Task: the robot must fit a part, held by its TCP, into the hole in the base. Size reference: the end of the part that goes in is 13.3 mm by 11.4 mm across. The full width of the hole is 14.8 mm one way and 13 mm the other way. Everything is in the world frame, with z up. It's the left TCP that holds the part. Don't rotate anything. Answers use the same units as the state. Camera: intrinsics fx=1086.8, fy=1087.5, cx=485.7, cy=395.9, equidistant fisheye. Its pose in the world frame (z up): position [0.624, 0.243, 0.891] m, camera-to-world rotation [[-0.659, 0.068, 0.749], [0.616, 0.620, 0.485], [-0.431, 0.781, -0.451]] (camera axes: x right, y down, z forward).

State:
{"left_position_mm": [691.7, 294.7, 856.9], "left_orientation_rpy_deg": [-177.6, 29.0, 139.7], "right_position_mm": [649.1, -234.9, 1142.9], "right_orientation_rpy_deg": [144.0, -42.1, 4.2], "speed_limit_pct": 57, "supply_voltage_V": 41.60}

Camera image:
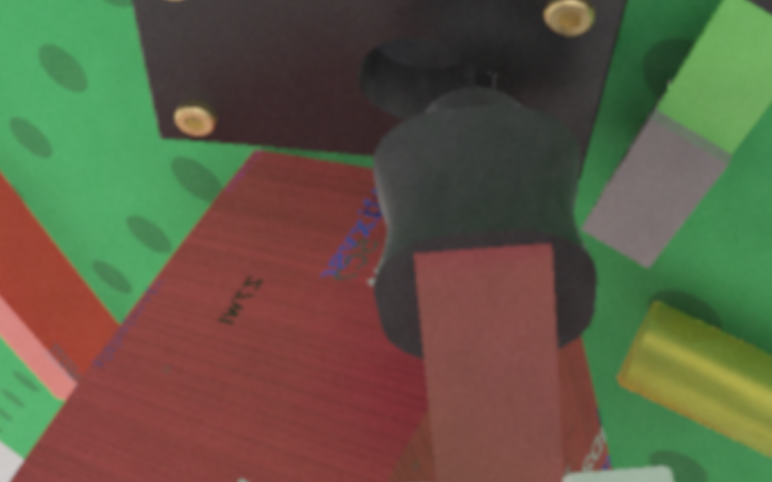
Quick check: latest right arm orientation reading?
[144.0, -42.1, 4.2]

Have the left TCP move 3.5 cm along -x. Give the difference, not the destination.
[-35.0, 0.0, 0.0]

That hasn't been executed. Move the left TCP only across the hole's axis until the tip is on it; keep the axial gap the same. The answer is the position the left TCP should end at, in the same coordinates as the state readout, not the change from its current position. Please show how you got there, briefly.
Now at [691.7, 294.7, 856.9]
Move by [2.9, -5.5, 2.4]
x: 691.7 + 2.9 = 694.6
y: 294.7 - 5.5 = 289.2
z: 856.9 + 2.4 = 859.3
Answer: [694.6, 289.2, 859.3]
